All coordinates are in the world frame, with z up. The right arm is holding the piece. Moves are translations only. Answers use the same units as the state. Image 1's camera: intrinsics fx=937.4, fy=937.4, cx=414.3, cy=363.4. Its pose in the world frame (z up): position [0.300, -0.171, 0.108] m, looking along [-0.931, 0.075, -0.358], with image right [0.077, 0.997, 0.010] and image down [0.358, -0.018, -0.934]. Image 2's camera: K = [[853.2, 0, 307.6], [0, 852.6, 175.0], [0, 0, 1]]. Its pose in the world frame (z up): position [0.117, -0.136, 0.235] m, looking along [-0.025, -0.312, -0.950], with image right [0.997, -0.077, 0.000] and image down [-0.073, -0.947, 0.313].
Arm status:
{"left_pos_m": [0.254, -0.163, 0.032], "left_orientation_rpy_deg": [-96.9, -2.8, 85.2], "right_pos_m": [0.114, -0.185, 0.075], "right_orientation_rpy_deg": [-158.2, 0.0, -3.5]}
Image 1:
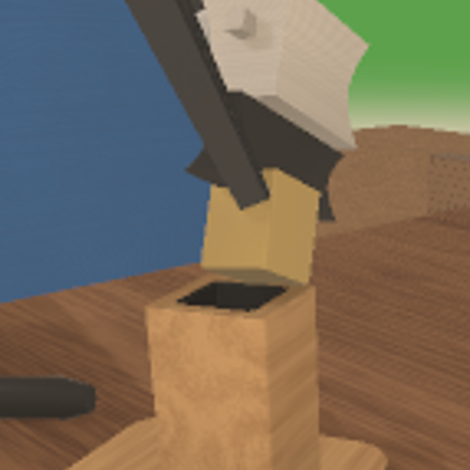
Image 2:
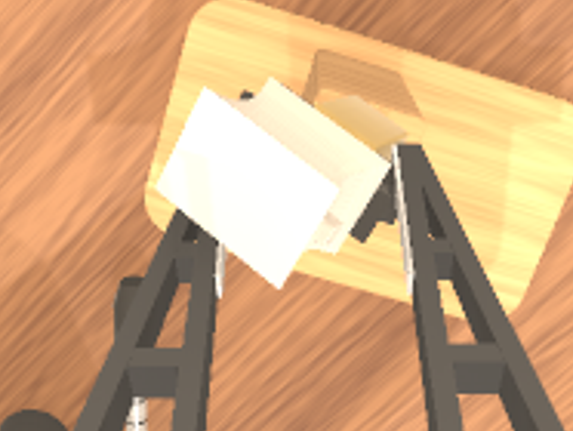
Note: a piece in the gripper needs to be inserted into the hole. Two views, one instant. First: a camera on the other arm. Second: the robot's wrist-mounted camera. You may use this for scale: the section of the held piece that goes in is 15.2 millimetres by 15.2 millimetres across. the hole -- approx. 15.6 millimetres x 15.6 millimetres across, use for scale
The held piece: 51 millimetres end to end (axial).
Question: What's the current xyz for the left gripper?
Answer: [0.254, -0.163, 0.032]
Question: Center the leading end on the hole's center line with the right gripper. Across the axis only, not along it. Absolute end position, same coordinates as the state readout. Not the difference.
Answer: [0.112, -0.190, 0.075]
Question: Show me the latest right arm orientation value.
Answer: [-158.2, 0.0, -3.5]
